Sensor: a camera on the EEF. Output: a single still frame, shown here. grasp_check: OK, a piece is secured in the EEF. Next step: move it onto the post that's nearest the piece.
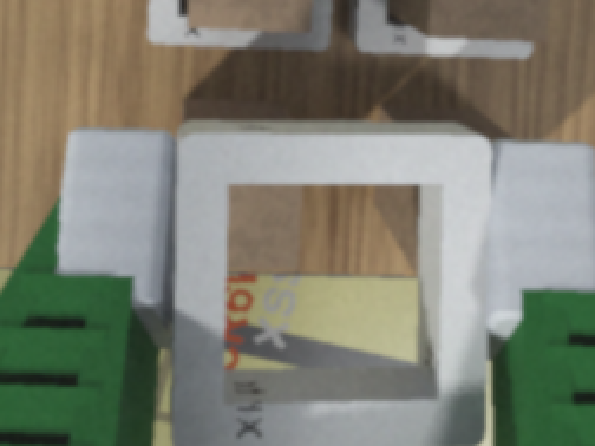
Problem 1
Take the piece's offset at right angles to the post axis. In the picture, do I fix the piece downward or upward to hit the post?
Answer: Fix it downward in the picture.

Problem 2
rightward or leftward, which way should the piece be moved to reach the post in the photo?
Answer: leftward

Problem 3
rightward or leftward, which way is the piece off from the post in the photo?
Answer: rightward

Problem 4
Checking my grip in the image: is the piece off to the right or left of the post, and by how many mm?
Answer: Right, 5.1 mm

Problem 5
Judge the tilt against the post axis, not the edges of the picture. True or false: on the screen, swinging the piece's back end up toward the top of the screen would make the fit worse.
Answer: True

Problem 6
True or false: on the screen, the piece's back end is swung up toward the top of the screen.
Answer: True

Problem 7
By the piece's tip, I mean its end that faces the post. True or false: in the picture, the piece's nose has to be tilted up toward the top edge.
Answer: True
